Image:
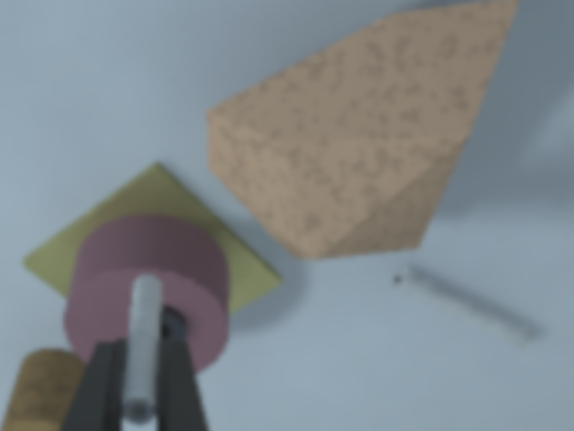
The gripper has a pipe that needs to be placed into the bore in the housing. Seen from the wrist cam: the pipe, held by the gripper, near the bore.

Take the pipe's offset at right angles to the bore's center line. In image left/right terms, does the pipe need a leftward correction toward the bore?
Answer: No
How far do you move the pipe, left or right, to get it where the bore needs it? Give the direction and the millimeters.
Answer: 3.8 mm right
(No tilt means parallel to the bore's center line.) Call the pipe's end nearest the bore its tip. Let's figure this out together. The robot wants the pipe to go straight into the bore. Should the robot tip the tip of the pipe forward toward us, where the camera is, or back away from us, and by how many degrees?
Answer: Forward toward us, 15.1 degrees.
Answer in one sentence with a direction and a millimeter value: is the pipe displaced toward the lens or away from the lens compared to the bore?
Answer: It is displaced 25.9 mm toward the lens.
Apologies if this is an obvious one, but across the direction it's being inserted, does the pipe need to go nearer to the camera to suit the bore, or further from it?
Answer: further
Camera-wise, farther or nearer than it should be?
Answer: Nearer
